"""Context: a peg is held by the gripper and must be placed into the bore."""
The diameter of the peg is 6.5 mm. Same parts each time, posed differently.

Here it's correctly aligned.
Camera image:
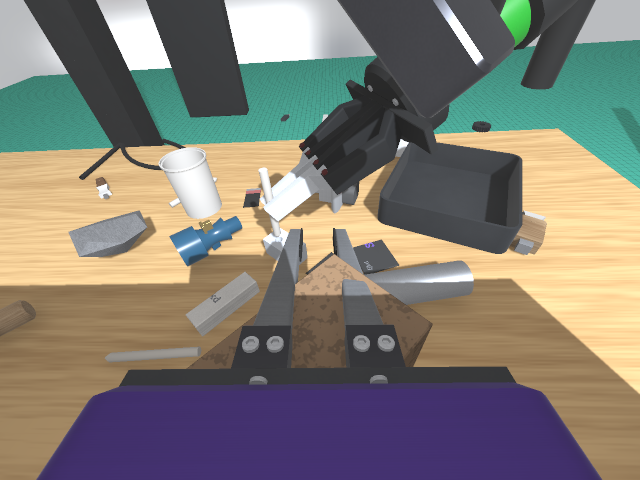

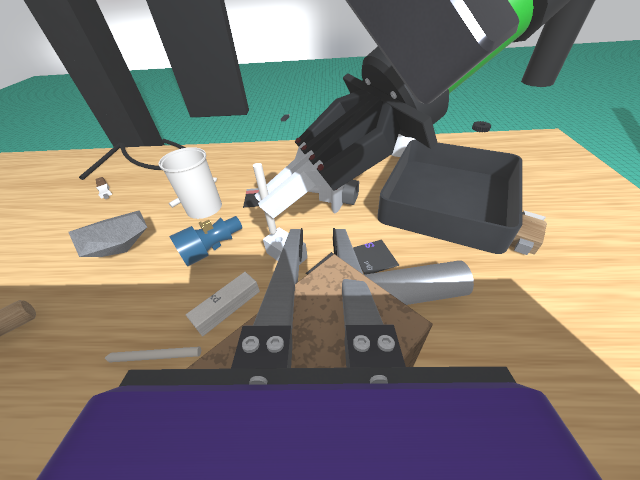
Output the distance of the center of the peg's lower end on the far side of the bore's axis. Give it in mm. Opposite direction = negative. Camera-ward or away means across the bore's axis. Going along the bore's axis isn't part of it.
-1.8
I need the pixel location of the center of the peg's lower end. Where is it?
(273, 234)

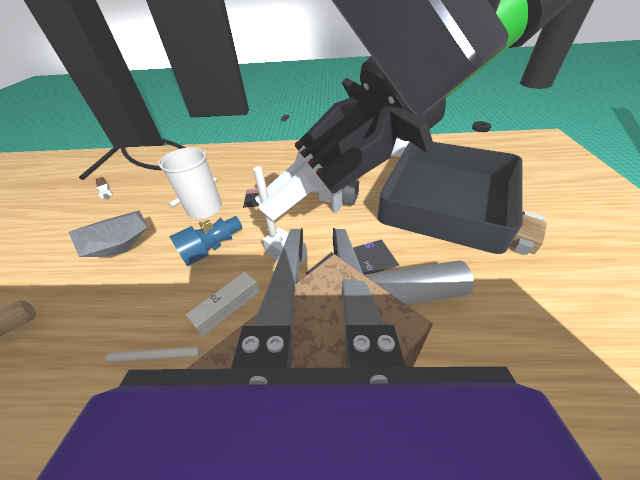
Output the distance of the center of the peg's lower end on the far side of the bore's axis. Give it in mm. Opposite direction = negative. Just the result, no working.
-0.4
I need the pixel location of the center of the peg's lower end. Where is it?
(273, 236)

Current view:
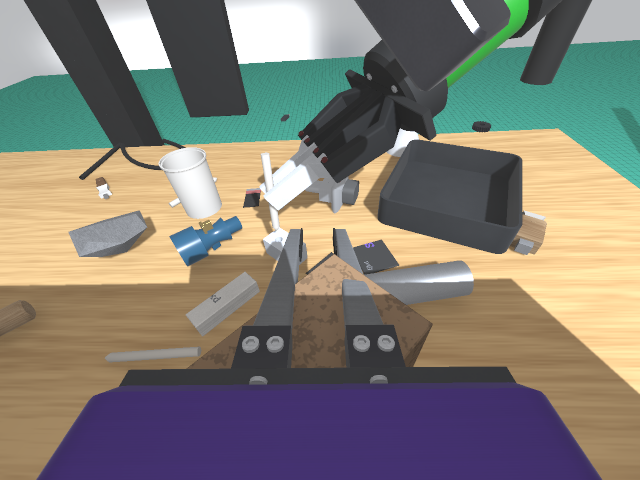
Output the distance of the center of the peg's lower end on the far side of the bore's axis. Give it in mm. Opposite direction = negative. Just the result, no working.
+1.4
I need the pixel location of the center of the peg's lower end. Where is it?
(276, 230)

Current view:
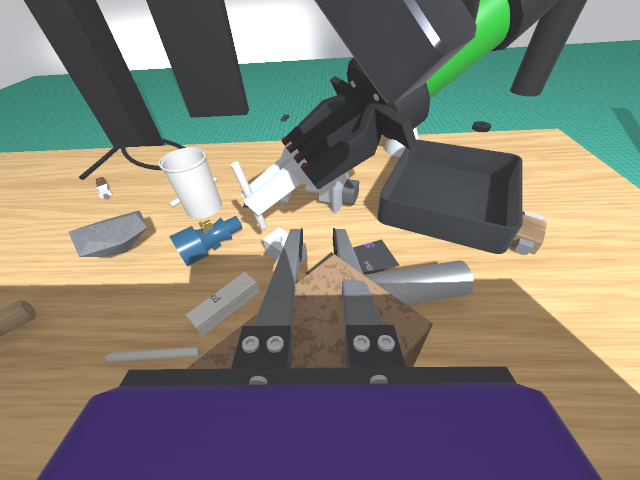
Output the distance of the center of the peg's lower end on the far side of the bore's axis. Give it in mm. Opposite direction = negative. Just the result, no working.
+6.2
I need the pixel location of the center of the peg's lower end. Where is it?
(264, 229)
